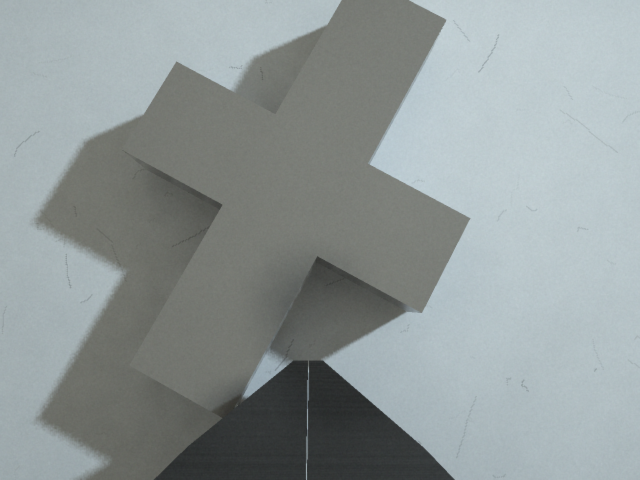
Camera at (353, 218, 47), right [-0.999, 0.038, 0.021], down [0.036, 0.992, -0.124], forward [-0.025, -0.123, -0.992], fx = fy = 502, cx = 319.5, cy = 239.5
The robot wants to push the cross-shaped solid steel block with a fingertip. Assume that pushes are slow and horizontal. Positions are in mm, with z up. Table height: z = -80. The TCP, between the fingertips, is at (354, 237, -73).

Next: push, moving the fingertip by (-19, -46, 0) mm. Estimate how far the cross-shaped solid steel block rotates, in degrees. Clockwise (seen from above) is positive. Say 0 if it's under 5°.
-27

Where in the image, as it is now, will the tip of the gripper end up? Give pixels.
(377, 186)

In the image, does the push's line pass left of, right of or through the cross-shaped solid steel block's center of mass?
Right of it
